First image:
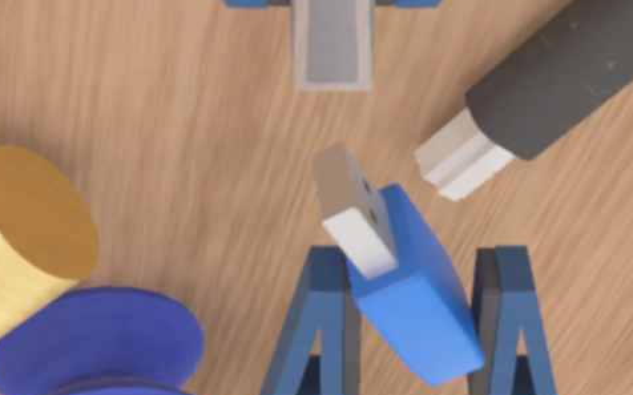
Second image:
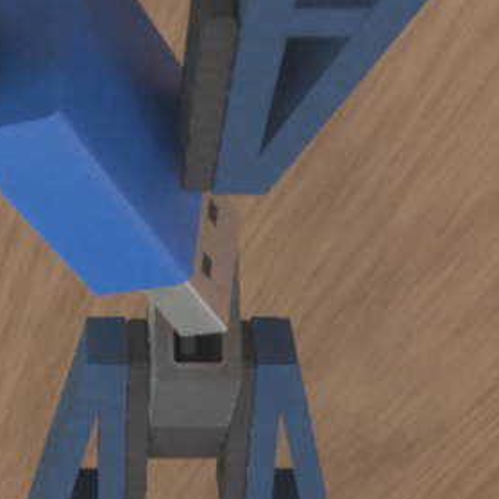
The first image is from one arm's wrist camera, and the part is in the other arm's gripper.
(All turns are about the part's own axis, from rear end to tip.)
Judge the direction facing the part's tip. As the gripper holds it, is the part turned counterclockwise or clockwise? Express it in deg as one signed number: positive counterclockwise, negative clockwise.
8
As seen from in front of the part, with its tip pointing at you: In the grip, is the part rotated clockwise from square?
no
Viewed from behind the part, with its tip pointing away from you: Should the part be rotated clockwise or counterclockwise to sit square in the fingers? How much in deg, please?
counterclockwise, 8°
